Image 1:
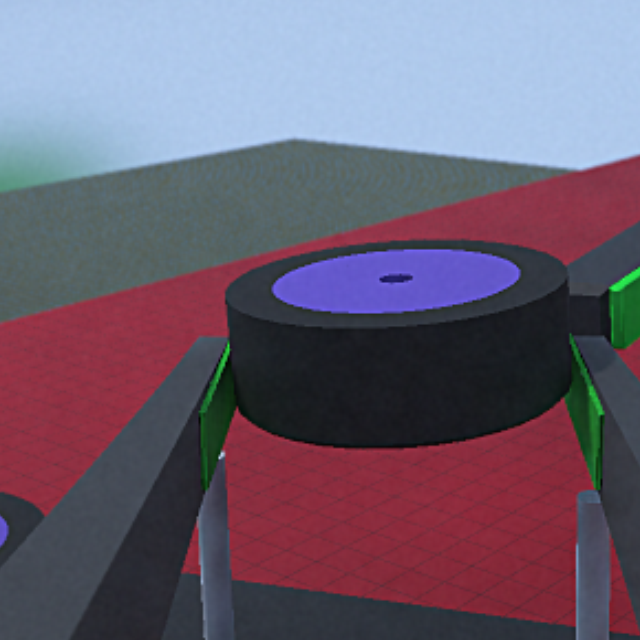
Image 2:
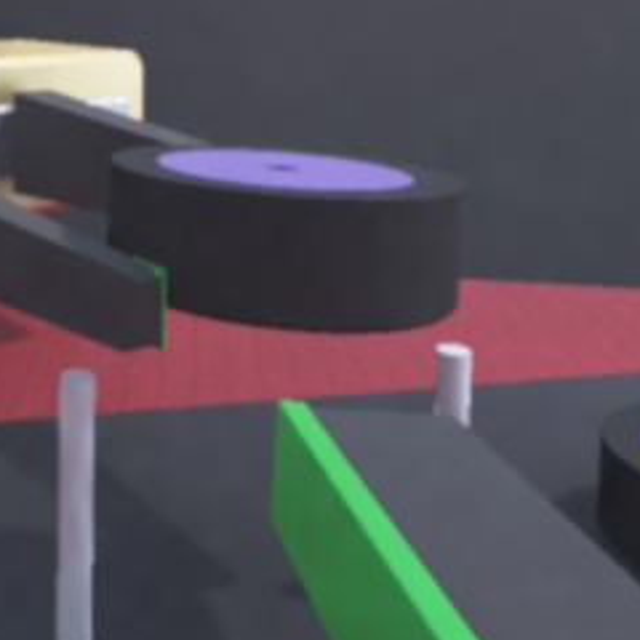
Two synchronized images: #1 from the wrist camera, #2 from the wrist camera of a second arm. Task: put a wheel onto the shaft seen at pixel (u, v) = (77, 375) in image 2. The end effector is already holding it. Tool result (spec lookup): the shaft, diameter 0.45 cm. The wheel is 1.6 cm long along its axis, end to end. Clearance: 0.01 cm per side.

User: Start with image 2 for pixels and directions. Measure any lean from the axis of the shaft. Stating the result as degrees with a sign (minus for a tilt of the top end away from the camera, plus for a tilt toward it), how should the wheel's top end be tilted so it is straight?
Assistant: +2°
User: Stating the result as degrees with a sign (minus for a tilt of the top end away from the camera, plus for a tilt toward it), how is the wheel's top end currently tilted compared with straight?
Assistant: -2°
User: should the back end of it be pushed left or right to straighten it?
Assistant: left
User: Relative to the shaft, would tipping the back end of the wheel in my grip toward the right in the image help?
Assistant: No
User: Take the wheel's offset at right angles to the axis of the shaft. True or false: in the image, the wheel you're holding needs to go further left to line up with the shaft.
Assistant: True
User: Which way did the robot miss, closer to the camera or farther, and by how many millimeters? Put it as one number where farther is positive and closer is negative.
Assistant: +8 mm
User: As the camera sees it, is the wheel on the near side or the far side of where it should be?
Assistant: the far side
